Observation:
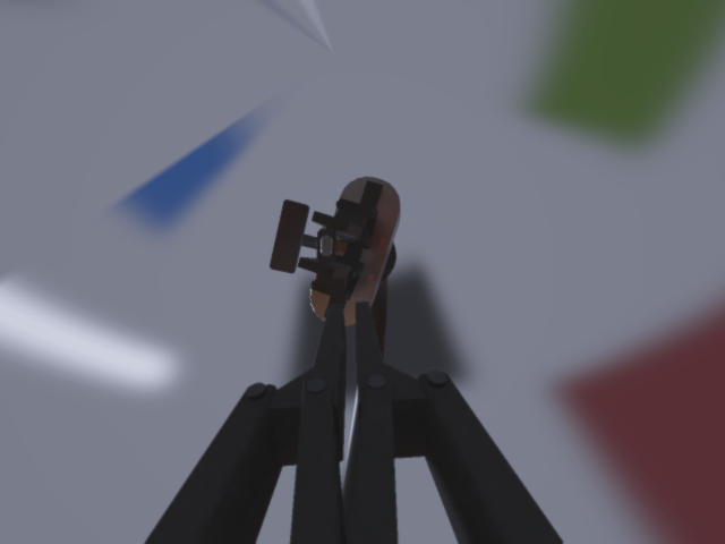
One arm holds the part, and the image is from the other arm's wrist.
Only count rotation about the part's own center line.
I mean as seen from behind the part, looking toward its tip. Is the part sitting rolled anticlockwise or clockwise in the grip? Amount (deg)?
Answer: clockwise, 15 degrees
